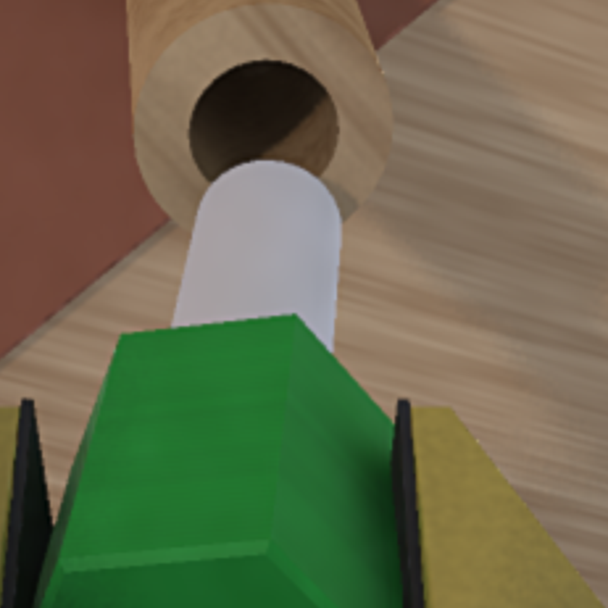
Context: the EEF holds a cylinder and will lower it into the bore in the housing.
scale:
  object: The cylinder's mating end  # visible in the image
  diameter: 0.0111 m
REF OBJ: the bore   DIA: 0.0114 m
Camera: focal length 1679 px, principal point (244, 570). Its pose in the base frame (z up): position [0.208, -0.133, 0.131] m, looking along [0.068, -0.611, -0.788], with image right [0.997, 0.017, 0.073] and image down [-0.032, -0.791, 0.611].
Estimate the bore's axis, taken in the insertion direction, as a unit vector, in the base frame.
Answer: [0.00, 0.00, -1.00]
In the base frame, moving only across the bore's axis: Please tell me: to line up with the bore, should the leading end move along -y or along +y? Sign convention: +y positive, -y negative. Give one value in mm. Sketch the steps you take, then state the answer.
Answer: Move right ≈ 0.8 mm, along [0.98, 0.20, 0.00]
Move to the far side ≈ -6.2 mm, along [0.20, -0.98, 0.00]
y: 0.8 × 0.2 + -6.2 × -0.98 = 6.2 mm
Answer: 6.2
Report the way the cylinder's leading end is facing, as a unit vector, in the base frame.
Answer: [0.15, 0.00, -0.99]
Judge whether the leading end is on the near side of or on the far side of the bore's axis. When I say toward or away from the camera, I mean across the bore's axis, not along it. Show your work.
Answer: Leading end at (269, 220), bore at (263, 133)
Gap along the axis ≈ 2.0 mm
Pushed straight in, it lands at (267, 209)
Its miss has a component of 75.1 px to the far side
Scale that way ≈ 12.16 px/mm
Offset = 75.1 / 12.16 = 6.2 mm
Answer: Far side
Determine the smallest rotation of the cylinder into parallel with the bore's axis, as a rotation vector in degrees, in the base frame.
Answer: [0, 9, 0]
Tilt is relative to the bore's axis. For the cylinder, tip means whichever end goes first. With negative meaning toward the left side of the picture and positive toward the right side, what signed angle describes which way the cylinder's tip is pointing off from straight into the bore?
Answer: +9°
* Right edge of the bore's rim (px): (338, 117)
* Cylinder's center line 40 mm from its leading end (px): (223, 529)
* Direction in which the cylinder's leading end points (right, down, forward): [0.08, -0.61, 0.79]
